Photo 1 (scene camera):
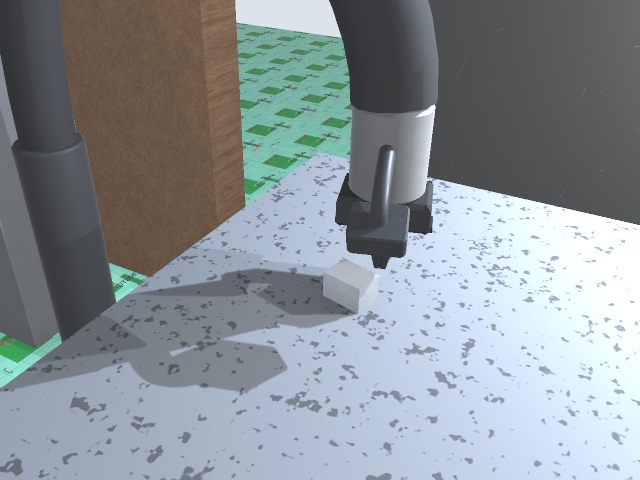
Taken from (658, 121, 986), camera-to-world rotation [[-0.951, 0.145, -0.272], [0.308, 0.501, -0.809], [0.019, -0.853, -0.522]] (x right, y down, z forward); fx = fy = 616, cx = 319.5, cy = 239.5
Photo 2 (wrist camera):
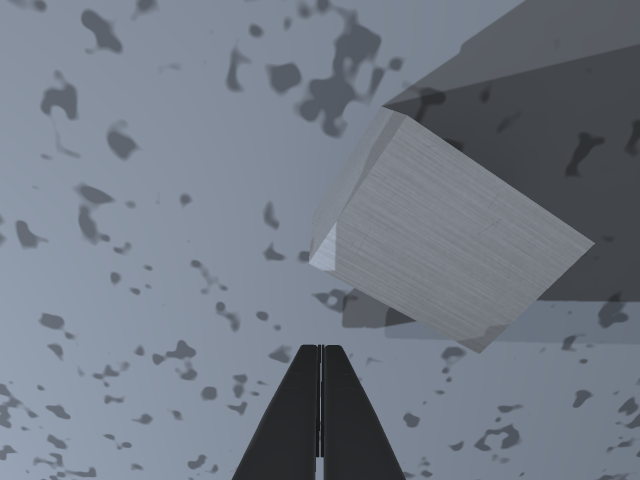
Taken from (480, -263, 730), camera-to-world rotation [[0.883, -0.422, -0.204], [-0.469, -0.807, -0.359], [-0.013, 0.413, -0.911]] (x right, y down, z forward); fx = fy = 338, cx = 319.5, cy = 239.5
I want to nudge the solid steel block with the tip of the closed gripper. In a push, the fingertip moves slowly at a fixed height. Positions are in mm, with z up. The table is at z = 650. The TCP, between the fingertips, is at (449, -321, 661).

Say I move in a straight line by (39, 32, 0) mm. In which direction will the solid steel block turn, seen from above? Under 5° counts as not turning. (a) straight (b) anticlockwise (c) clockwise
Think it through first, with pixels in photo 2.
The push goes from (321, 359) to (415, 189).
In photo 2, it goes mostly up.
The center of mass is at (428, 225).
The push's line passes left of the center of mass.
Pushing up, left of the center of mass, turns it clockwise.
Answer: c
